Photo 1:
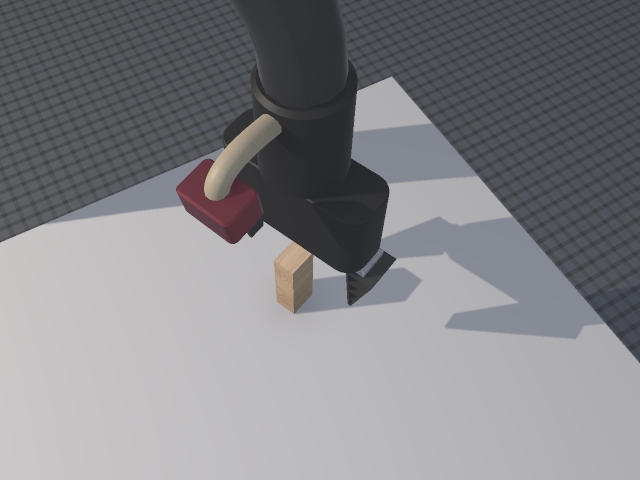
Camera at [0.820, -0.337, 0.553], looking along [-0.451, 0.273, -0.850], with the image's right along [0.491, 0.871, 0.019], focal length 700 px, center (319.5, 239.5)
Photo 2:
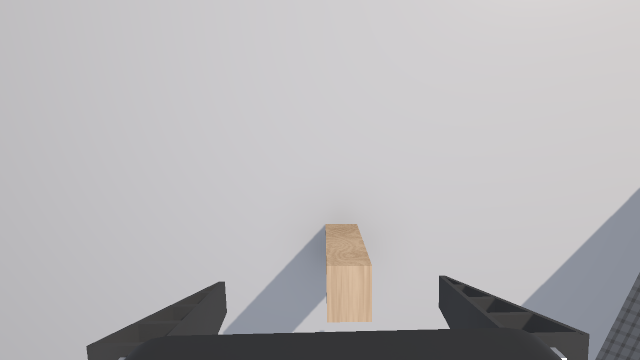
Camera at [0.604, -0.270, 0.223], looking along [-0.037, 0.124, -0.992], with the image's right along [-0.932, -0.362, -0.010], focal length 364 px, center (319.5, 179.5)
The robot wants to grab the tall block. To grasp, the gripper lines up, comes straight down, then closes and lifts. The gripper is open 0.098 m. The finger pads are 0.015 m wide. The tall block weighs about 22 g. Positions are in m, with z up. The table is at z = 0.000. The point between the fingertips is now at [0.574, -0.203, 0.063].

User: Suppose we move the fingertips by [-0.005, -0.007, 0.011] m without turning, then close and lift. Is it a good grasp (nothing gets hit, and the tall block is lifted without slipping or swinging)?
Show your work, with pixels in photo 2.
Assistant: Open fingertips: [235, 299] and [464, 293]
Their height above the table: 0.074 m
Way in: clear.
Between the pads: nothing. They close 0.002 m short of it.
Answer: No

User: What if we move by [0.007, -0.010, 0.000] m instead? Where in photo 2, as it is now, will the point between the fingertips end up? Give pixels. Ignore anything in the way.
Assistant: [325, 270]

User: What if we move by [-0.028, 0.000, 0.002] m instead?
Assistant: [388, 317]

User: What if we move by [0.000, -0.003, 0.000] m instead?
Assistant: [334, 288]

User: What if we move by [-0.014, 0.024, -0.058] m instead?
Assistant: [337, 296]
